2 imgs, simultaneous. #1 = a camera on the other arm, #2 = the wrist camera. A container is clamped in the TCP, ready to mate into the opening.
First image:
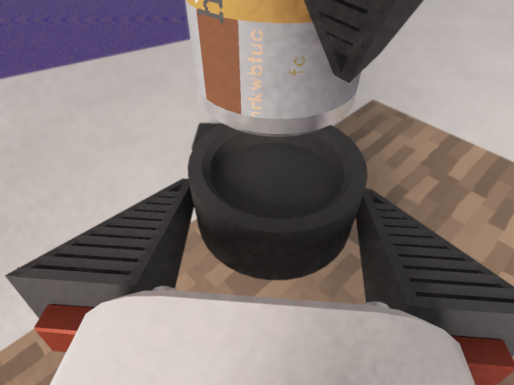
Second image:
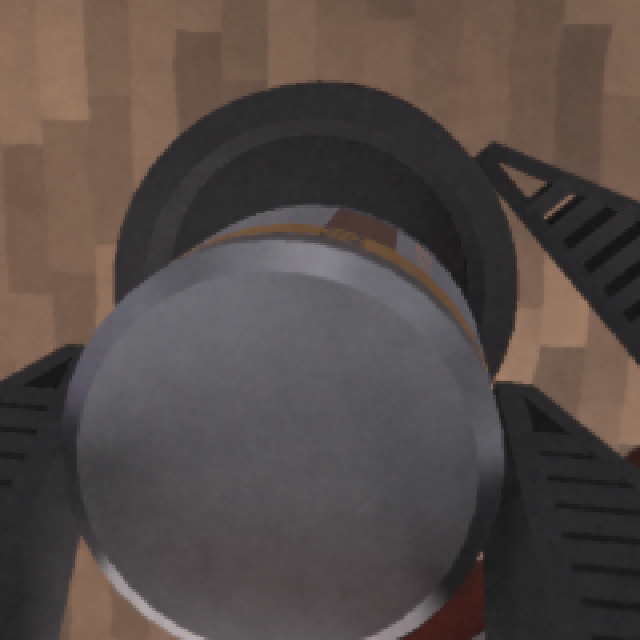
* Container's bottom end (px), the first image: [275, 98]
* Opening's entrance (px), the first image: [276, 161]
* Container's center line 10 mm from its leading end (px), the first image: [277, 55]
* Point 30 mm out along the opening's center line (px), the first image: [282, 60]
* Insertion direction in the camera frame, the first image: [0.00, 0.69, 0.73]
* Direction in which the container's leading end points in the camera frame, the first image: [0.00, 0.72, 0.69]
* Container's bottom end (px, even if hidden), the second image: [313, 368]
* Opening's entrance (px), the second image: [311, 295]
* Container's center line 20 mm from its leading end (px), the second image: [293, 418]
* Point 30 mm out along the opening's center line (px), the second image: [294, 353]
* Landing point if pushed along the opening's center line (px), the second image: [323, 323]
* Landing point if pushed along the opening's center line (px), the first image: [272, 169]

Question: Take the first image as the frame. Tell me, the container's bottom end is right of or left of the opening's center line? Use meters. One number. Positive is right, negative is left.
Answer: -0.001

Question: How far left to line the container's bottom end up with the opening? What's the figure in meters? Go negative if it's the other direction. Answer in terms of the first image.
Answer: -0.001

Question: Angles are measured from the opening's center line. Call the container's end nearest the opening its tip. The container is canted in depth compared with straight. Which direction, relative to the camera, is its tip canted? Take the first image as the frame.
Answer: Toward the camera

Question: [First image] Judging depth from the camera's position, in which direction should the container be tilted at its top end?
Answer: Toward the camera's position

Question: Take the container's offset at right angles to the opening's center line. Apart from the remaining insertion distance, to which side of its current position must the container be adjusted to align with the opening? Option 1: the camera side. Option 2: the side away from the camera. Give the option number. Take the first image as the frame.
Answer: 2
